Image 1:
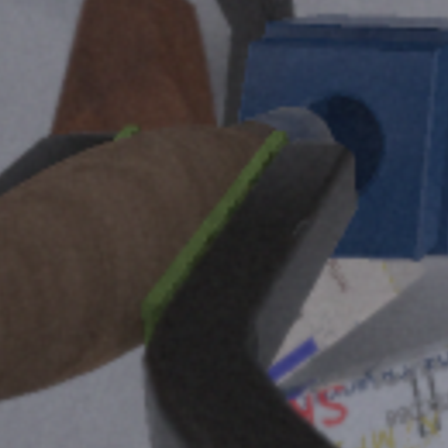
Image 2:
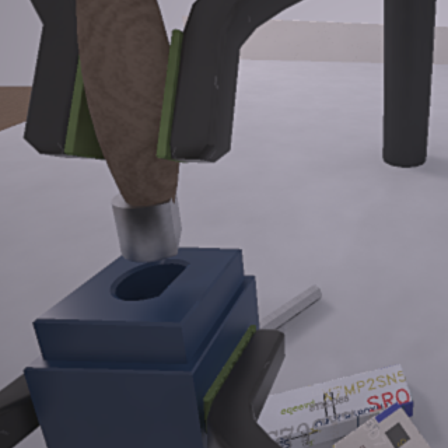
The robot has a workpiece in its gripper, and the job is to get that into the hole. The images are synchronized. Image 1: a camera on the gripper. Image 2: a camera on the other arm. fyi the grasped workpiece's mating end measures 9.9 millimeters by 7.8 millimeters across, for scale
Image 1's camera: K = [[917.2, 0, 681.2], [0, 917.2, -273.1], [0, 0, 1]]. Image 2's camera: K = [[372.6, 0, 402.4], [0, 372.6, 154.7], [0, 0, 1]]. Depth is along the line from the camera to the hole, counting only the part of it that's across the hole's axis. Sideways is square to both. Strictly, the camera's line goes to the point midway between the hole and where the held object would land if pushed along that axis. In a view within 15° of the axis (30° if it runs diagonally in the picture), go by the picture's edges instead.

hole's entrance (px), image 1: (330, 149)
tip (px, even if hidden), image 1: (287, 159)
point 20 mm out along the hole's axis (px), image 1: (237, 198)
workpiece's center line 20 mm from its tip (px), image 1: (174, 215)
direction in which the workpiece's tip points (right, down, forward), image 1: [0.02, 0.24, 0.97]
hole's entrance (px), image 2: (153, 278)
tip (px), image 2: (159, 246)
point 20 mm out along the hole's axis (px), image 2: (133, 162)
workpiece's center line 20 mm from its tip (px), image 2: (139, 123)
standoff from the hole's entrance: 6 mm
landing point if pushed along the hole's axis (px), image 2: (165, 278)
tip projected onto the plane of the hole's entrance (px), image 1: (312, 147)

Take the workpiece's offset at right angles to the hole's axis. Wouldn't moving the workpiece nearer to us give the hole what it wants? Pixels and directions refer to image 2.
No

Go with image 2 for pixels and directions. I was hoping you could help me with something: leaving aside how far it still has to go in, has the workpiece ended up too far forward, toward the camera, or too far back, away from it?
forward

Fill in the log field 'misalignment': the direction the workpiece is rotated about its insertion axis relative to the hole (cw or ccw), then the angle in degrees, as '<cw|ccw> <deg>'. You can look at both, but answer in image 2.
ccw 25

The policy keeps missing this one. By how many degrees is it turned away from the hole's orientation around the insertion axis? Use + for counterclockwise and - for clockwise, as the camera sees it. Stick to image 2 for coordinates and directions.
25°

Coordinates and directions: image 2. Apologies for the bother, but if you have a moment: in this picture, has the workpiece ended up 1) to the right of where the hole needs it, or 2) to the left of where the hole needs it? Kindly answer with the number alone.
1

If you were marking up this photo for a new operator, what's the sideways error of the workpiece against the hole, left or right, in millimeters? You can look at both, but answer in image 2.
Right, 2 mm

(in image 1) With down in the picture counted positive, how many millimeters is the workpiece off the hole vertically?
-1 mm

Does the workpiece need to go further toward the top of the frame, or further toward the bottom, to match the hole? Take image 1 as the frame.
Further toward the bottom
